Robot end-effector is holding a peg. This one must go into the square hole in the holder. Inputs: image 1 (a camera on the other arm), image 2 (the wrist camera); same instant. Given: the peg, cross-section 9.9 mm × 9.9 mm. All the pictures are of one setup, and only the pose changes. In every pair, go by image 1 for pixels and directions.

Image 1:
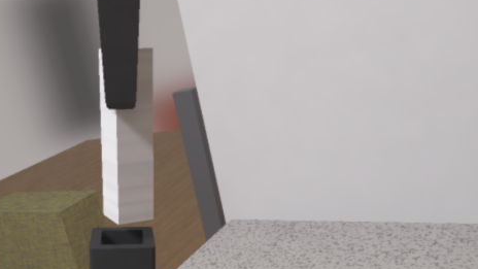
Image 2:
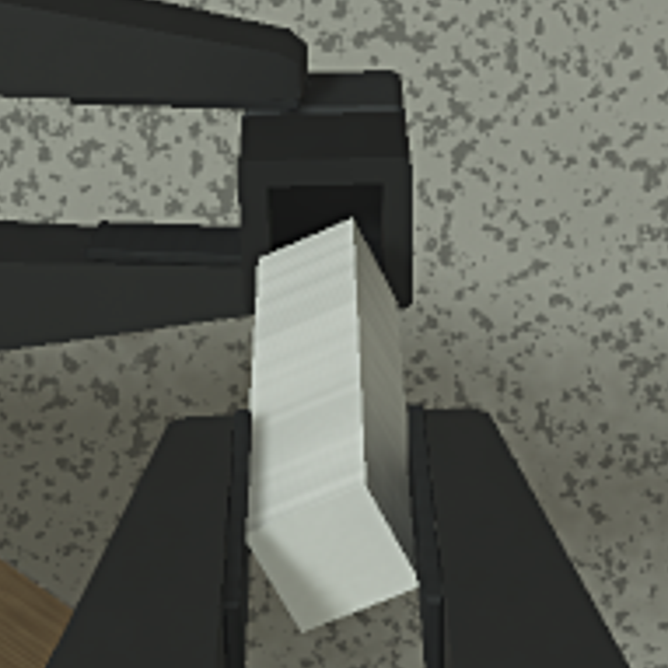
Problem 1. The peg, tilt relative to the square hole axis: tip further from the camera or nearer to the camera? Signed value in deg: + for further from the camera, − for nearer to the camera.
0.0
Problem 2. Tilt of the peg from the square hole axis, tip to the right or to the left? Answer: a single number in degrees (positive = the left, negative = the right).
0.0
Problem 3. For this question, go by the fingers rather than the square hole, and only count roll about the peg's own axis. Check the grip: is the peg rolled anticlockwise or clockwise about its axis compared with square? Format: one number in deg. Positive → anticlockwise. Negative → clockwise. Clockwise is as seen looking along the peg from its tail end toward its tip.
24.0
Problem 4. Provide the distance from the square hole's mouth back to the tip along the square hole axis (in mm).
5.7 mm

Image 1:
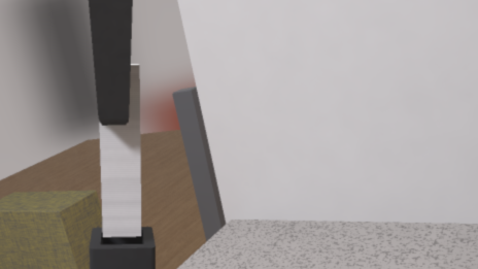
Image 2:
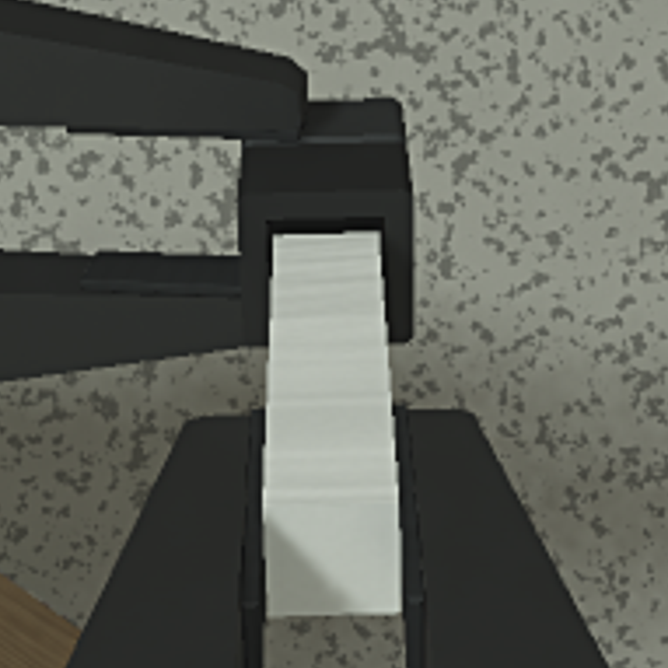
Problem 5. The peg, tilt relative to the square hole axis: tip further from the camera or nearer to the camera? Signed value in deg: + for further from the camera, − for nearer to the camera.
0.0
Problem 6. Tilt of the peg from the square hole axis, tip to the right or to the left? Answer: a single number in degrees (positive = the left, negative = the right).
0.0
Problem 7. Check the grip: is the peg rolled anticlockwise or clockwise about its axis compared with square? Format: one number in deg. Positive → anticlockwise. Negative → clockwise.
0.0
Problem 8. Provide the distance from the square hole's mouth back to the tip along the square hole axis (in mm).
1.9 mm

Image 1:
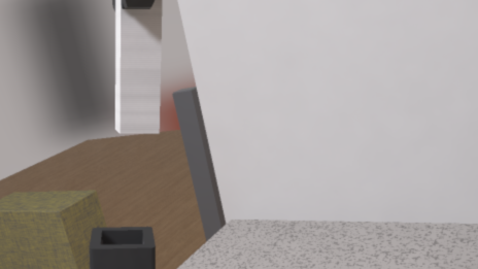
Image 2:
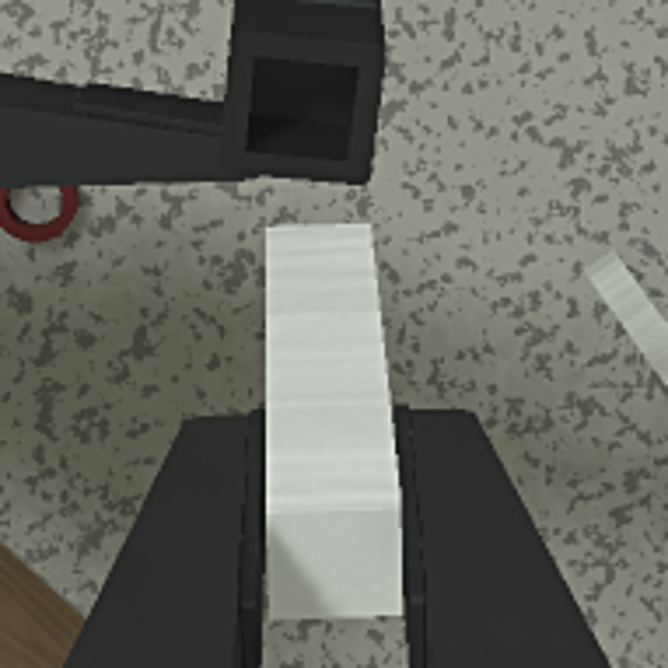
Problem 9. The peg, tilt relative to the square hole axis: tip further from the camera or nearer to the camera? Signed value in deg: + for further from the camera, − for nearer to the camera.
-1.5
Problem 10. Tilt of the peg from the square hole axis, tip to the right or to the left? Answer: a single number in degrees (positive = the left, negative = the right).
1.4
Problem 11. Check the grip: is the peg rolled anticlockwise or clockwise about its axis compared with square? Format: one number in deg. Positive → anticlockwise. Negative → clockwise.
-0.7
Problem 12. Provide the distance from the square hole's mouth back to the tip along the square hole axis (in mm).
28.0 mm
